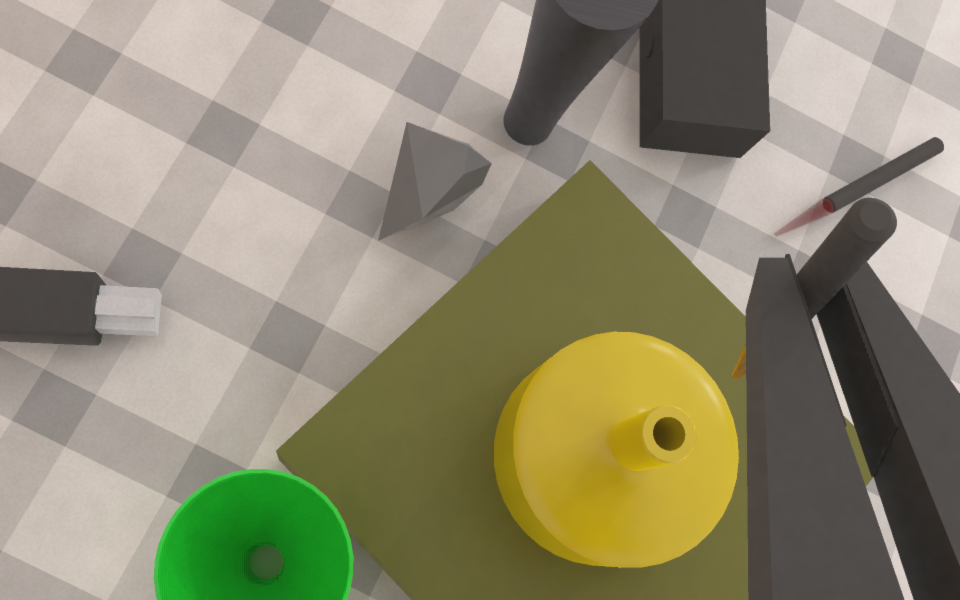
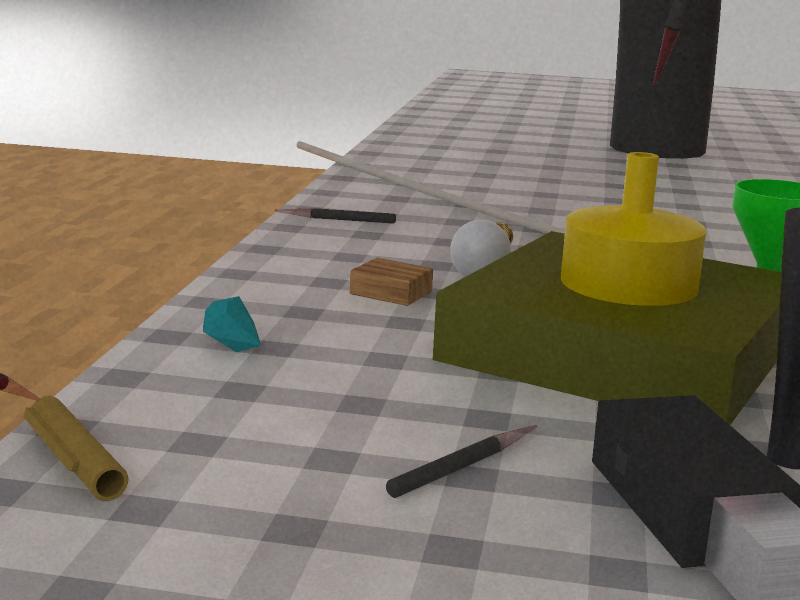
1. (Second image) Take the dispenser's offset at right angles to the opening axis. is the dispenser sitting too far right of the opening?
yes

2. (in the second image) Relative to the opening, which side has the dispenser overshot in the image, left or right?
Right

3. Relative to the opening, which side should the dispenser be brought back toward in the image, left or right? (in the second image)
Left

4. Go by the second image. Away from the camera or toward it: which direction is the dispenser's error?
Toward the camera.

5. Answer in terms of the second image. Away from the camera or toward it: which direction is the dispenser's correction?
Away from the camera.

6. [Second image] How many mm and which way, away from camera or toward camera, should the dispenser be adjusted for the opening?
7.8 mm away from the camera.

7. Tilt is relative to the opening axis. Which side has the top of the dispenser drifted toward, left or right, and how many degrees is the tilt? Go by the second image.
Right, 12°

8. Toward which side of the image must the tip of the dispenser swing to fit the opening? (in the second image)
Right

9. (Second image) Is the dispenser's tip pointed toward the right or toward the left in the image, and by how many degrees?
Toward the left, 12°
